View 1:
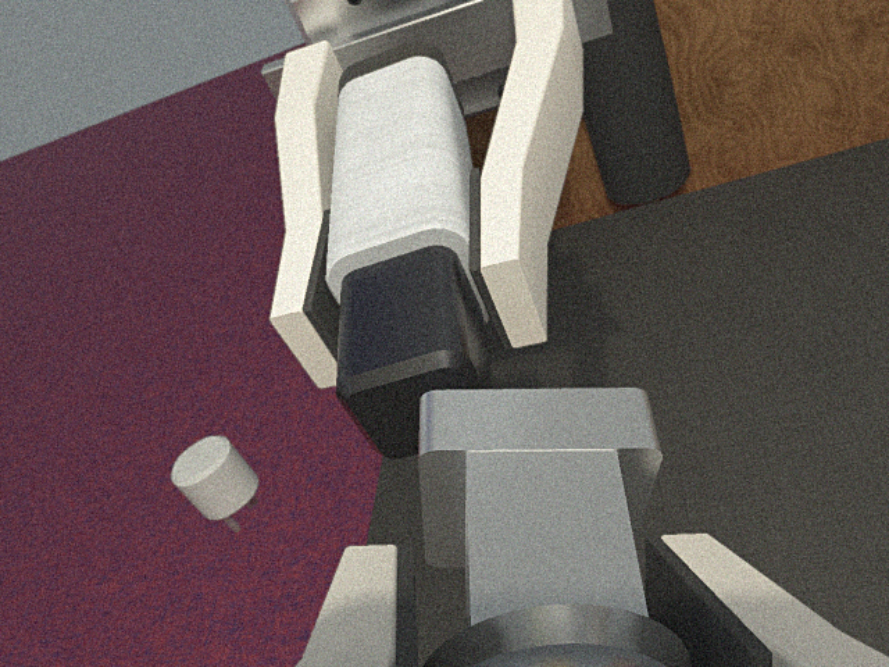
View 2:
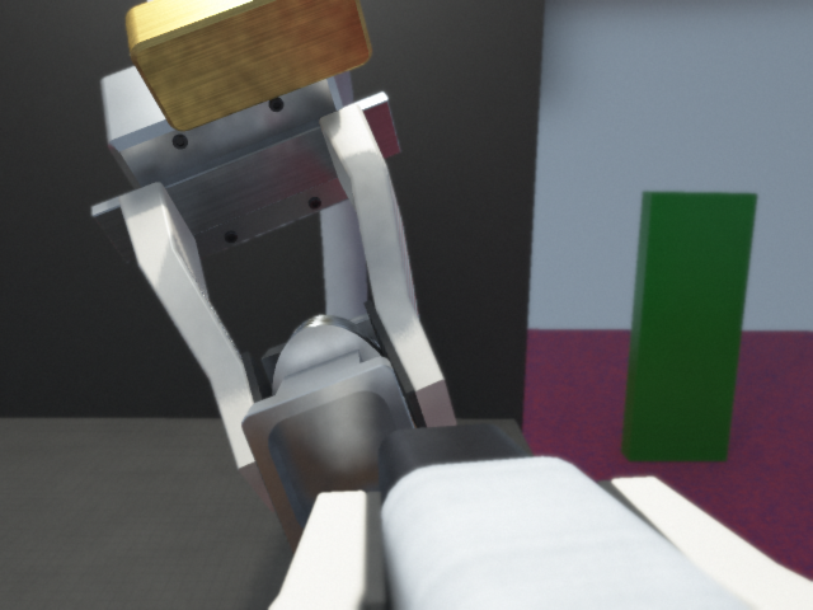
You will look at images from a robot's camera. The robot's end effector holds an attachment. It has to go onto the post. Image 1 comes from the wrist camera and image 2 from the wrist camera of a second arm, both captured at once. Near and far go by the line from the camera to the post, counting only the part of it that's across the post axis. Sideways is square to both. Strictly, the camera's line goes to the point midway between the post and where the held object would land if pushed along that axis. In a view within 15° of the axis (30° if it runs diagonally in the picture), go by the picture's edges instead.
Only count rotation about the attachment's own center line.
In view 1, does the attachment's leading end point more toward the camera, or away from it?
away
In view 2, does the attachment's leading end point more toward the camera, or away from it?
toward
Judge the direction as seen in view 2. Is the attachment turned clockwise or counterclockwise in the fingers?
clockwise
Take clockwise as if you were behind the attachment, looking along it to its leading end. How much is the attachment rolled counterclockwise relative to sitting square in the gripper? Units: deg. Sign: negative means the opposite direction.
2
